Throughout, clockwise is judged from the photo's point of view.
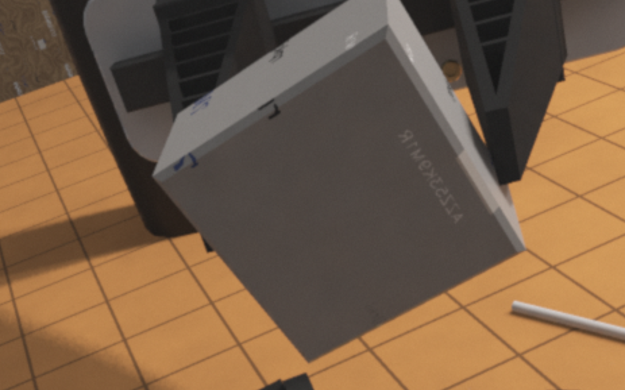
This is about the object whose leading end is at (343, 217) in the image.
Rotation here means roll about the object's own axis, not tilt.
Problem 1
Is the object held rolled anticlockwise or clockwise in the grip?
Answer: anticlockwise
